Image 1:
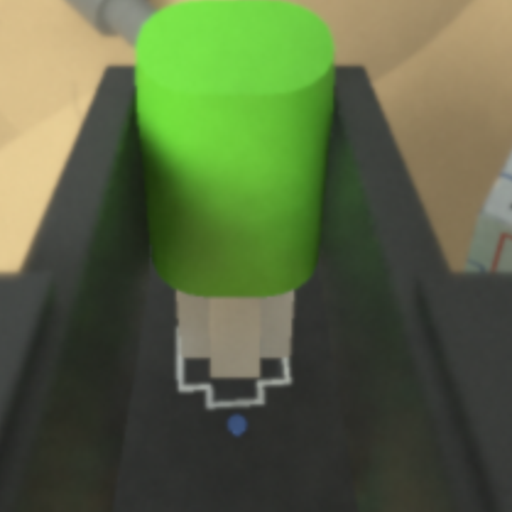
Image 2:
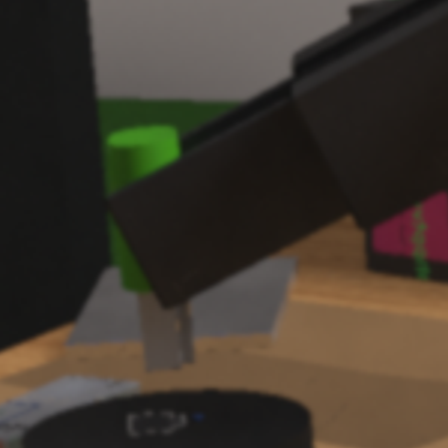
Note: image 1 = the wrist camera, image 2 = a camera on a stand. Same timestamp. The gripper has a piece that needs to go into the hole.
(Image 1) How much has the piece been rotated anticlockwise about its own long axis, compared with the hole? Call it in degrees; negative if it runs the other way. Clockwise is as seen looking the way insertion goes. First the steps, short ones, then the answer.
Across its tip, its midline runs from [182, 331] to [287, 331]
Matched to the hole, that would run from [182, 334] to [287, 328]
So it's rolled about 4° clockwise
Final answer: -4
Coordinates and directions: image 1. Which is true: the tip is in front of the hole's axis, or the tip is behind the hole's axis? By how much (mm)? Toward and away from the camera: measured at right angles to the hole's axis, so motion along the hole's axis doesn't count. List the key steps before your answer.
Image 1: tip at [235, 331], hole at [232, 355]
Image 2: tip at [165, 363], hole at [151, 423]
Let g be the gap along the axis, d the offset away from image 1's camera, and s the offset to the right in image 1
s ≈ 0.4 mm
In image 1 it looks 2.4 mm out along the axis: 0.5 g + 0.87 d = 2.4
In image 2 it looks 10.5 mm out along the axis: 0.97 g + 0.01 d + 0.26 s = 10.5
Solving: g = 10.8 mm, d = -3.4 mm
Final answer: In front, 3.4 mm
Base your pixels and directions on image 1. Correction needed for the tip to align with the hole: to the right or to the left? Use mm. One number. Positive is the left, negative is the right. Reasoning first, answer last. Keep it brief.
Tip at [235, 331], hole at [232, 355]
Gap along the axis ≈ 10.9 mm
Pushed straight in, it lands at [235, 382]
Its miss has a component of 3.0 px to the right
Scale that way ≈ 8.41 px/mm
Offset = 3.0 / 8.41 = 0.4 mm
Final answer: 0.4
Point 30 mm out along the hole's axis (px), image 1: [230, 194]
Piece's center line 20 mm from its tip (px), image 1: [235, 213]
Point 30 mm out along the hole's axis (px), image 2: [137, 261]
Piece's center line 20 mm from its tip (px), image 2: [153, 254]
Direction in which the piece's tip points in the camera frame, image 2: [0.13, 0.95, 0.27]
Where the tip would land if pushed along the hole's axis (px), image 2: [170, 421]
